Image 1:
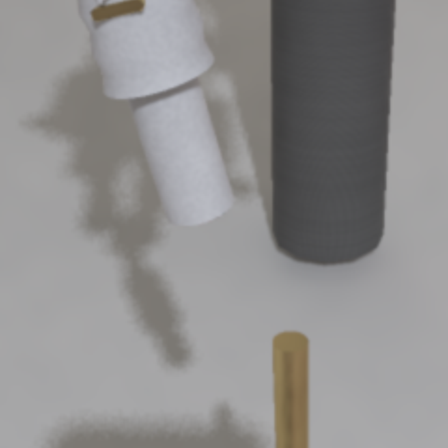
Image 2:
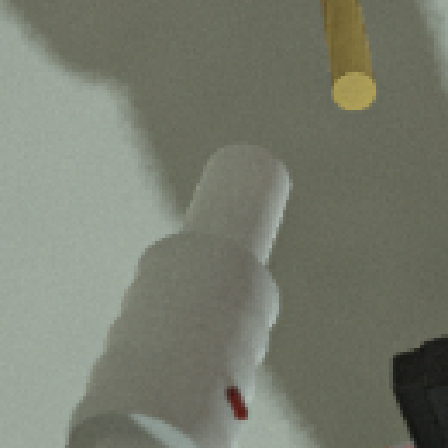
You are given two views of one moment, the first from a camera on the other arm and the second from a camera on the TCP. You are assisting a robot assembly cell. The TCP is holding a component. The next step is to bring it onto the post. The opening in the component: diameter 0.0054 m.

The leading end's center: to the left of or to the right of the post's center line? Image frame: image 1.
Left
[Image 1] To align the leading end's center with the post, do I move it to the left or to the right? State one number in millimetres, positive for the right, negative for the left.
11.7
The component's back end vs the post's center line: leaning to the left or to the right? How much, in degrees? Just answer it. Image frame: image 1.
13° left
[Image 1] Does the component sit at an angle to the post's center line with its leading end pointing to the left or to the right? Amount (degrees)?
13° right
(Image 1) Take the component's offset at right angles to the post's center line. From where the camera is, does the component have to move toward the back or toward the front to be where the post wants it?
front
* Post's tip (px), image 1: (290,341)
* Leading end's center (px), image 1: (200,210)
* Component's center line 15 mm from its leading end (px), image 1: (169,109)
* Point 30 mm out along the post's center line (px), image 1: (288,144)
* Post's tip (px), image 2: (354,91)
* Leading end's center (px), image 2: (248,178)
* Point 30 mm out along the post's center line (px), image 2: (374,223)
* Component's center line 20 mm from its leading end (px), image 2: (205,292)
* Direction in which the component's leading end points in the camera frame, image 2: [0.32, -0.53, 0.79]
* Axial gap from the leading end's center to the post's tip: 18.5 mm
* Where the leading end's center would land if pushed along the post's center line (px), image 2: (247,101)
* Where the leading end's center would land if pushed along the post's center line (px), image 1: (207,324)
